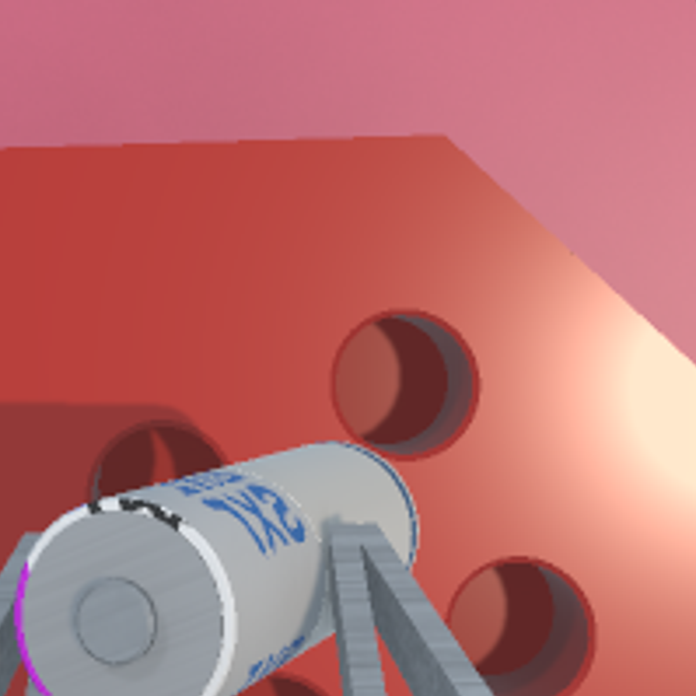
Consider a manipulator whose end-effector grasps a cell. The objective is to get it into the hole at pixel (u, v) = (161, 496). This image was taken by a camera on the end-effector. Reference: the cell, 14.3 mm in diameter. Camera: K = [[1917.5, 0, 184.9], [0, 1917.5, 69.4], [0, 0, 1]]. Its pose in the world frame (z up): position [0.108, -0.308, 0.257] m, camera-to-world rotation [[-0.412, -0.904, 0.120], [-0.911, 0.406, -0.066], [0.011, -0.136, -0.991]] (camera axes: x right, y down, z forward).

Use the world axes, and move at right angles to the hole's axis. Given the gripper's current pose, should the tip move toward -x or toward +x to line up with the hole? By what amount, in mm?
+x, 4.9 mm
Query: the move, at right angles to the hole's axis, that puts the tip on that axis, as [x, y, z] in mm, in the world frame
[4.9, 14.0, 0.0]
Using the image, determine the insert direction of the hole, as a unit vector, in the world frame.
[0.00, 0.00, -1.00]
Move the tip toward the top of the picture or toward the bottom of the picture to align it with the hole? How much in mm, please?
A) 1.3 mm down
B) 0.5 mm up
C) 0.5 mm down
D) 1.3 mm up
A
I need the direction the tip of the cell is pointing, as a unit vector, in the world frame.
[-0.13, -0.32, -0.94]
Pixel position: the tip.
(336,527)
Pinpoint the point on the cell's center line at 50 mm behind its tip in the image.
(120,620)
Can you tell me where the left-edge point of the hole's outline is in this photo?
(92,496)
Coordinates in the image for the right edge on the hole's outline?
(231,496)
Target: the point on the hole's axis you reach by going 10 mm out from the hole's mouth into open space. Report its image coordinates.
(161,505)
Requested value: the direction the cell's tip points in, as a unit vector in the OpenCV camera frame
[0.33, 0.11, 0.94]
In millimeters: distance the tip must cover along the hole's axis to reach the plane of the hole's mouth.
Unclear when looking along the axis: probably 26 to 48 mm. A side view would settle it.
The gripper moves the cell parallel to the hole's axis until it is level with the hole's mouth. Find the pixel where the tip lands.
(298,484)
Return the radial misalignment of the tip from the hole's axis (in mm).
14.8 mm
